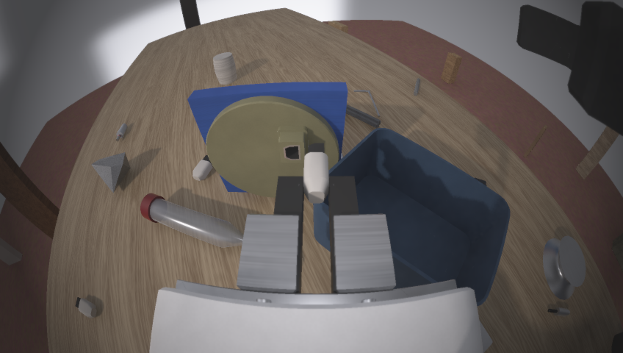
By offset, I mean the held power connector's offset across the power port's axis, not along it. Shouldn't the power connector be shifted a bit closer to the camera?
No

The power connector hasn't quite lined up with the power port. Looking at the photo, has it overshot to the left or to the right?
It has overshot to the right.

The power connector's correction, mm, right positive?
-15.2 mm

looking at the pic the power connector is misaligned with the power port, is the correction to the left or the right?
to the left
